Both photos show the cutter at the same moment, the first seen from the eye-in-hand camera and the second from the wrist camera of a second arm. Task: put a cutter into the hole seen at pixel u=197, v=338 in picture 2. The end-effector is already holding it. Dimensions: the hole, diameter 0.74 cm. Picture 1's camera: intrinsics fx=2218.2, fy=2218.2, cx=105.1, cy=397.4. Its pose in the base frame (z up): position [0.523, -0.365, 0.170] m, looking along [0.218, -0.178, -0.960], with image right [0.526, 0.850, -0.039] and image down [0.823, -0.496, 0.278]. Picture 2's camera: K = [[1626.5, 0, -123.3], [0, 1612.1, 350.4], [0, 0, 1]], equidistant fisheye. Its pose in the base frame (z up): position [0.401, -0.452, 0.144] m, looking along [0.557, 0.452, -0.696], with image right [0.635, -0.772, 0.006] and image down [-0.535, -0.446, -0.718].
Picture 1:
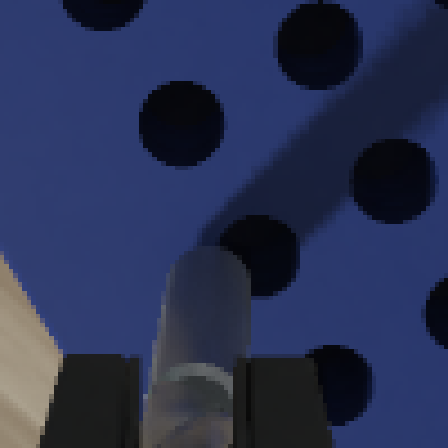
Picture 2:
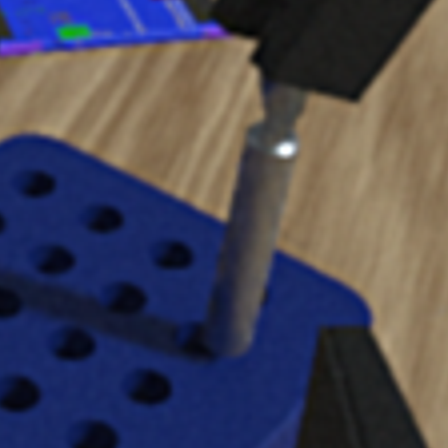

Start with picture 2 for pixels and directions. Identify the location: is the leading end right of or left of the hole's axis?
Right
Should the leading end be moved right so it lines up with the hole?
No
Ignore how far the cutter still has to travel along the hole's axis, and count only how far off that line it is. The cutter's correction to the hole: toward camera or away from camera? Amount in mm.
Away from camera, 2 mm.
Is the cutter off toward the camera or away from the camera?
toward the camera
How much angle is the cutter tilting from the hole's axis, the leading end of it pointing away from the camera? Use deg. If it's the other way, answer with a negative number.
1
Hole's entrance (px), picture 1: (257, 256)
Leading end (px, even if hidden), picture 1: (208, 285)
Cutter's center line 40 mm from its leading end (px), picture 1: (195, 423)
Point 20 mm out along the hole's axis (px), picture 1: (265, 313)
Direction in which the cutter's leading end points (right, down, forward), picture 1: [0.07, -0.28, 0.96]
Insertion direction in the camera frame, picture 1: [0.04, -0.28, 0.96]
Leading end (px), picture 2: (224, 342)
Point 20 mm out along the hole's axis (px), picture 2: (217, 233)
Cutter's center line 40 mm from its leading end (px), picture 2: (276, 122)
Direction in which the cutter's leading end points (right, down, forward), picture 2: [-0.02, 0.70, 0.71]
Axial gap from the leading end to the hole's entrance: 2 mm
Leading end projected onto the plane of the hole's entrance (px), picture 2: (222, 354)
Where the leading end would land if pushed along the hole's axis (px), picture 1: (208, 279)
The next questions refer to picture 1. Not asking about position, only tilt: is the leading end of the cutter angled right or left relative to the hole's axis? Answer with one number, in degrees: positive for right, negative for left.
2
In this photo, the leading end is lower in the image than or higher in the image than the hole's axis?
Lower
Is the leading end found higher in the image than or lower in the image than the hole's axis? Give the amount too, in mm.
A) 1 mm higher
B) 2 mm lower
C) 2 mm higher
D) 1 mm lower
B
